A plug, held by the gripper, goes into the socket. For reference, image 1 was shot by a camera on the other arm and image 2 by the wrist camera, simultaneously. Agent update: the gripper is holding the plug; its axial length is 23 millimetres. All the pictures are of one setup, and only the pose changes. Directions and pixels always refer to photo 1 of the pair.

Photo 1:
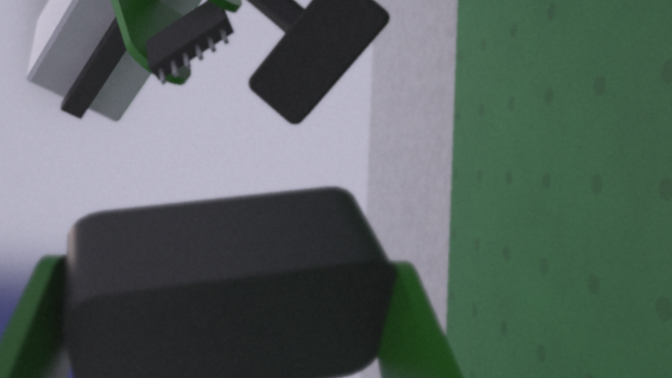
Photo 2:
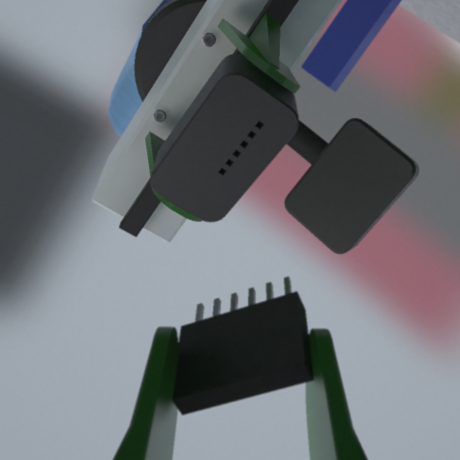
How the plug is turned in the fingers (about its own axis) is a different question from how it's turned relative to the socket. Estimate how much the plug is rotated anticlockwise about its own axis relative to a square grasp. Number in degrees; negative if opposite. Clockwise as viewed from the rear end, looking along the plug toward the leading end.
23
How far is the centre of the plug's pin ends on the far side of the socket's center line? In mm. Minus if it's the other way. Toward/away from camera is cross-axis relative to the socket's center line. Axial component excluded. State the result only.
-1.7

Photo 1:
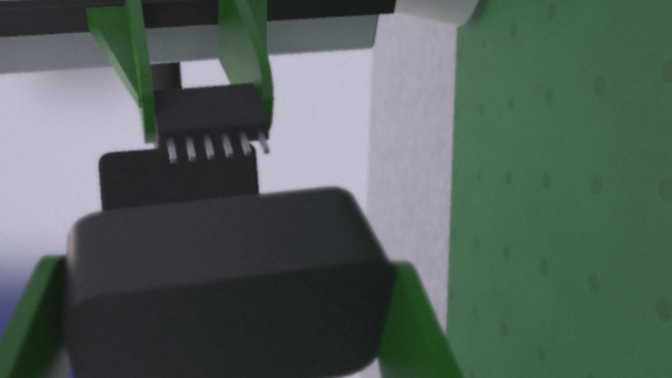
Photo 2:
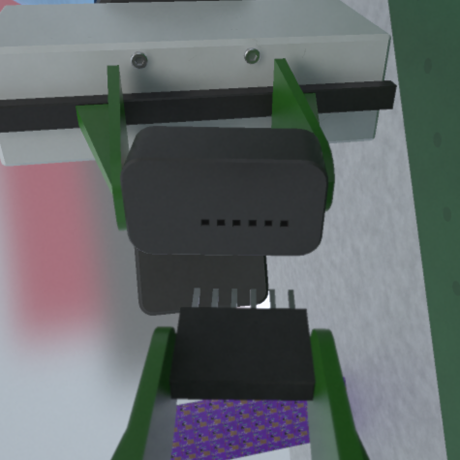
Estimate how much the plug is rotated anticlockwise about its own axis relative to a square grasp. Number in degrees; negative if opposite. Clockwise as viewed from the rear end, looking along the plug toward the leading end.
0
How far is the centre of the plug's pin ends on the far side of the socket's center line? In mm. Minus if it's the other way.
0.0
